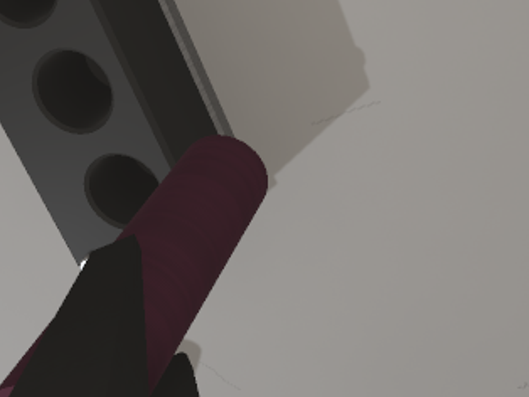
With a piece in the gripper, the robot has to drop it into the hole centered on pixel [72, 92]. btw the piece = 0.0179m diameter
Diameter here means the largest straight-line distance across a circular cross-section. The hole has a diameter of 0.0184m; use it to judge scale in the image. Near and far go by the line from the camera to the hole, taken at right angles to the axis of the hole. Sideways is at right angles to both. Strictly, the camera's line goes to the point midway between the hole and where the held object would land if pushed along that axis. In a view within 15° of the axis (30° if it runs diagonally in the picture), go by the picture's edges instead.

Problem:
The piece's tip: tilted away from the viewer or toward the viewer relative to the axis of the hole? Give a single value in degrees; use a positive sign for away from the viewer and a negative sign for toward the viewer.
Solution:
-2
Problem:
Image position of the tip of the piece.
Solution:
(223, 176)
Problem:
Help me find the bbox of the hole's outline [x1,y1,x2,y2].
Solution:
[35, 51, 109, 130]
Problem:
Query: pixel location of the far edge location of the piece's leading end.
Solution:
(196, 202)
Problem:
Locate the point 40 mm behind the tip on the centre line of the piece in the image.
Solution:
(147, 288)
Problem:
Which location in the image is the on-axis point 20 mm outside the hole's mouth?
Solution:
(30, 126)
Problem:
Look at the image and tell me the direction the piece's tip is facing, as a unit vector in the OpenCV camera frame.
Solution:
[0.37, -0.53, 0.76]
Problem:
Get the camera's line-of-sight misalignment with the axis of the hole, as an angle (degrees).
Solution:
34 deg
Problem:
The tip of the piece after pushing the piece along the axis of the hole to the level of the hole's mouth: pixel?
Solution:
(248, 140)
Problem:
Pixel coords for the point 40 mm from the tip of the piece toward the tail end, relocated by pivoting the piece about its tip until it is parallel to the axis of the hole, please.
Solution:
(150, 284)
